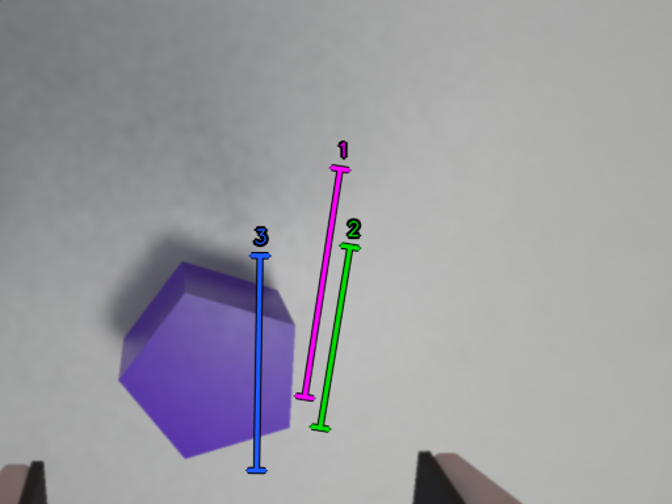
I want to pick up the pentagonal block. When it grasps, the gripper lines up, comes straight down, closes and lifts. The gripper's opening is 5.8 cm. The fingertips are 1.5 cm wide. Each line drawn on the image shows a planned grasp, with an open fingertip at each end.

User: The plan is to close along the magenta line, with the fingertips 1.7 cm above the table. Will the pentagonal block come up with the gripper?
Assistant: No
